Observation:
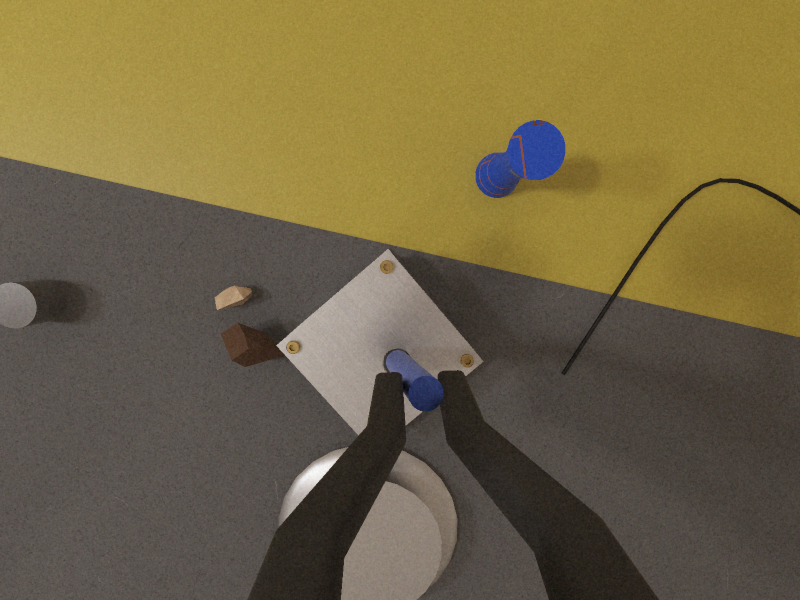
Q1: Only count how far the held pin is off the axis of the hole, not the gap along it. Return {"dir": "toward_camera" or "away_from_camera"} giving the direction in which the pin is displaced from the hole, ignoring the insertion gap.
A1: {"dir": "toward_camera"}

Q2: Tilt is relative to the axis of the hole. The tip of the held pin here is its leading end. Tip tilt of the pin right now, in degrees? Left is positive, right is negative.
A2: +7°

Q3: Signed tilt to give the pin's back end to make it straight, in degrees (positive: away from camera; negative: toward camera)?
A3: +7°

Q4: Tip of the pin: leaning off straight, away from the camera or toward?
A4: Away

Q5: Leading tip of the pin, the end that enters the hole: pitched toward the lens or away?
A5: Away
